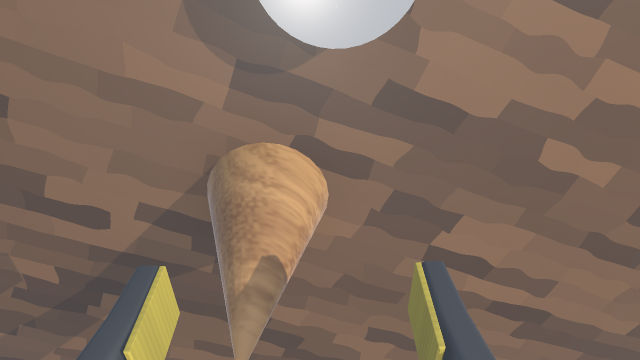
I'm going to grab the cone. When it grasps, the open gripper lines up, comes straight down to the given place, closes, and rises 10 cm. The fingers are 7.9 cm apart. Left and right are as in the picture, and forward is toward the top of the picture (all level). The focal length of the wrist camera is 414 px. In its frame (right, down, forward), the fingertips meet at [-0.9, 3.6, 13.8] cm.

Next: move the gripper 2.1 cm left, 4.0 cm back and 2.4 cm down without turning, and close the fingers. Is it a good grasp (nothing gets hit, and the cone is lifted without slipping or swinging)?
Yes.
